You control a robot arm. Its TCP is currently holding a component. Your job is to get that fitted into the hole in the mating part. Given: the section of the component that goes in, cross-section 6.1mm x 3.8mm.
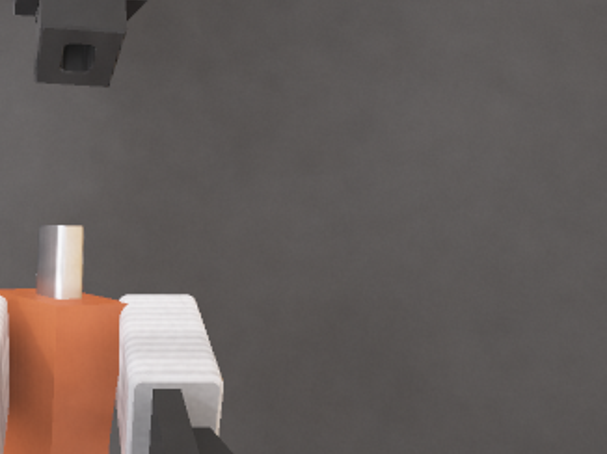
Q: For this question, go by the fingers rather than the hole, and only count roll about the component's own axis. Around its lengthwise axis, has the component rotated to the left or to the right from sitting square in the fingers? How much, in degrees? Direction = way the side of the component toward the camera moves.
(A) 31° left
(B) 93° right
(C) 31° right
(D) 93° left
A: C
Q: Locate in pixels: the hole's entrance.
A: (77, 59)
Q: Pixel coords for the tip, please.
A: (61, 225)
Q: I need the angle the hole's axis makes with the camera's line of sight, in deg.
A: 54
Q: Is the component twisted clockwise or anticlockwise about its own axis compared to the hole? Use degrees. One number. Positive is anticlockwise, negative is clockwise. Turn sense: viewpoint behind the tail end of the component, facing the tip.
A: -25
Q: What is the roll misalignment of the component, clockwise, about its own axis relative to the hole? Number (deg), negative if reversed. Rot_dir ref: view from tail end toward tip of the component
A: 25
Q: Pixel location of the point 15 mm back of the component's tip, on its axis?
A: (56, 348)
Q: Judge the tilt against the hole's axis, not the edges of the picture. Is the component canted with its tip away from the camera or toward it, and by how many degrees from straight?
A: Tip toward the camera, 21°
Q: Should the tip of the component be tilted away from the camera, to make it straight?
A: Yes
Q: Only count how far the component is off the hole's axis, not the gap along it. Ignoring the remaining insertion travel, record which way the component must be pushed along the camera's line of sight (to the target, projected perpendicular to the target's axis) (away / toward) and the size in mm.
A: Away, 2 mm
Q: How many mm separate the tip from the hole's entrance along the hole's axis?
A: 27 mm
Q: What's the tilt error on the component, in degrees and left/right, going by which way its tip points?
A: 2° right
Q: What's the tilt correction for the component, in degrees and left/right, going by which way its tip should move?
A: 2° left
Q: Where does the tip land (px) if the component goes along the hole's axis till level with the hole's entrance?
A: (62, 51)
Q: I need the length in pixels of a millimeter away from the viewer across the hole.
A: 4.0
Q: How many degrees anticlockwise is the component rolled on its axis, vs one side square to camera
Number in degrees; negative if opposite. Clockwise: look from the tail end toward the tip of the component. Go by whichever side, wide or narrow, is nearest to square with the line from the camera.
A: -31
